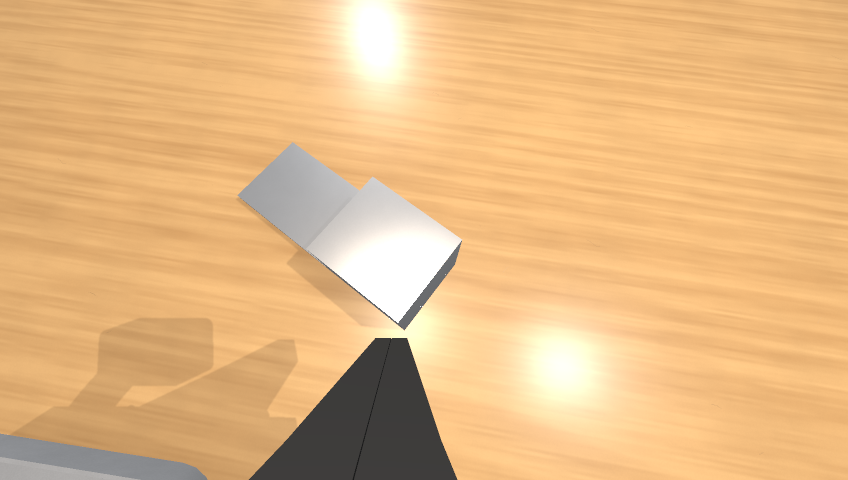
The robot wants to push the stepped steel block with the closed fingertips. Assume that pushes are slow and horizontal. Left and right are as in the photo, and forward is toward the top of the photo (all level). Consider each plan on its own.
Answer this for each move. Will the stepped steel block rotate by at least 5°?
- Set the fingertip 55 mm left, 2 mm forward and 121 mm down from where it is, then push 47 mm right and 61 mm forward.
Yes.
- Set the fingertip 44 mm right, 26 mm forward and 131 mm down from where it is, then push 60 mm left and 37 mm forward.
No.
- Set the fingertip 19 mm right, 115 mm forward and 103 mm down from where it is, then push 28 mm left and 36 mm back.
Yes.
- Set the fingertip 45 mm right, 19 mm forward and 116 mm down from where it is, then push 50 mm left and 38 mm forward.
No.
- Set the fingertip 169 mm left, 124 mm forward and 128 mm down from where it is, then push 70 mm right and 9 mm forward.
Yes.
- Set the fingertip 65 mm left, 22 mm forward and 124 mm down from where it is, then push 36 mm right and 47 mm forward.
No.
